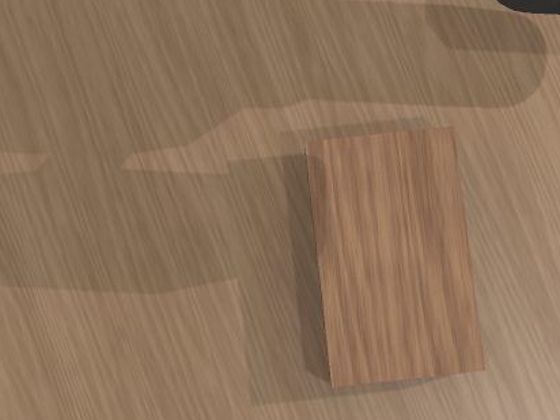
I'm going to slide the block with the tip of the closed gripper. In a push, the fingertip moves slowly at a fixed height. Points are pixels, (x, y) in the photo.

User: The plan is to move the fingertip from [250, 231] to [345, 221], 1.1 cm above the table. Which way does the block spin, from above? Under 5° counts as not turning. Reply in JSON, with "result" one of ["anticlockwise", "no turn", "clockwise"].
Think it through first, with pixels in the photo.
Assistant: In the photo, it goes mostly right.
The center of mass is at [390, 257].
The push's line passes above the center of mass.
Pushing right, above the center of mass, turns it clockwise.
Answer: {"result": "clockwise"}
